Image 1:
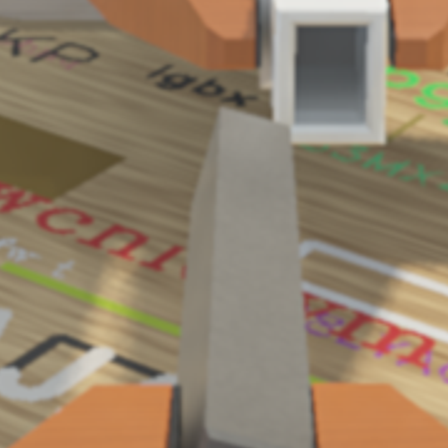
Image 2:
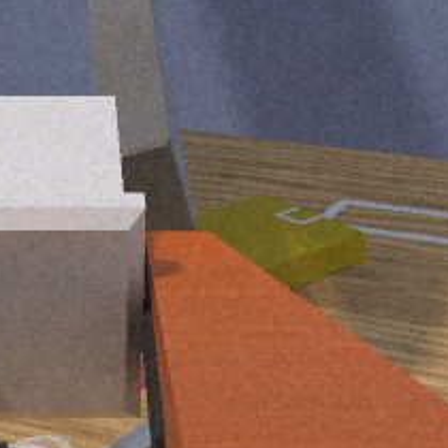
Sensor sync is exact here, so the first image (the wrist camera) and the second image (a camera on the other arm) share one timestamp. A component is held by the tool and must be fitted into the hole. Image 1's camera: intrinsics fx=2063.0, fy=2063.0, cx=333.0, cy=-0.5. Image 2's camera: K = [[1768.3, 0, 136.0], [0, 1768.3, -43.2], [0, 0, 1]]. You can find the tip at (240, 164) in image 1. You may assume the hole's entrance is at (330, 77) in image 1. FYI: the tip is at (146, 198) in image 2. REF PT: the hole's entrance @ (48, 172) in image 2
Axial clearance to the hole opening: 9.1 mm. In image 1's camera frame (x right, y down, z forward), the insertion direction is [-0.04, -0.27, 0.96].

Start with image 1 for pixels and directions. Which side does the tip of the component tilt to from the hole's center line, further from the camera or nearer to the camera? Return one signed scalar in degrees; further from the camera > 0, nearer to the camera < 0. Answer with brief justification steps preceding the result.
Tip at (240, 164)
50 mm back along its center line: (238, 336)
If it were straight, that would be at (238, 368)
The difference has a component of 31.9 px nearer to the camera
At about 10.94 px/mm, that's 31.9 / 10.94 = 2.9 mm
Its rear end leans asin(2.9 / 50) = 3° that way, so its tip points further from the camera
Final answer: 3
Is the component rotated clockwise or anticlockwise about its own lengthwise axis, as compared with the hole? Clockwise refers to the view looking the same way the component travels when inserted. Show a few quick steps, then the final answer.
Across its tip, its midline runs from (210, 155) to (270, 172)
Matched to the hole, that would run from (209, 164) to (272, 164)
So it's rolled about 16° clockwise
Final answer: Clockwise
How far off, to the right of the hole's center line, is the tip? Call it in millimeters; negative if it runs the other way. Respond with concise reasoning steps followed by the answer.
Tip at (240, 164), hole at (330, 77)
Gap along the axis ≈ 9.1 mm
Pushed straight in, it lands at (241, 135)
Its miss has a component of 92.9 px to the left
Scale that way ≈ 8.99 px/mm
Offset = 92.9 / 8.99 = 10.3 mm
Final answer: -10.3
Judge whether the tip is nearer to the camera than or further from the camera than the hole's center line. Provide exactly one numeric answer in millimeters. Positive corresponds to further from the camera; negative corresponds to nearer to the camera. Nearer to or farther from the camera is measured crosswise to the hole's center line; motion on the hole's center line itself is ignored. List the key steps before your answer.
Image 1: tip at (240, 164), hole at (330, 77)
Image 2: tip at (146, 198), hole at (48, 172)
Let g be the gap along the axis, d the offset away from image 1's camera, and s the offset to the right in image 1
s ≈ -10.3 mm
In image 1 it looks 8.0 mm out along the axis: 0.31 g + 0.95 d + 0.07 s = 8.0
In image 2 it looks -2.6 mm out along the axis: 0.41 g - 0.91 d + 0.06 s = -2.6
Solving: g = 9.0 mm, d = 6.2 mm
Final answer: 6.2
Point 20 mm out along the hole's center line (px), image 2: (49, 94)
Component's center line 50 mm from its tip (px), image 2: (127, 11)
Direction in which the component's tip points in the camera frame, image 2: [0.04, 0.35, -0.94]
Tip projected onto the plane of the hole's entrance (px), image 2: (150, 238)
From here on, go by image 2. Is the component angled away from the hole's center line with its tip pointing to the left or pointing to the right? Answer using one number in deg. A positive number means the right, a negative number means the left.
0
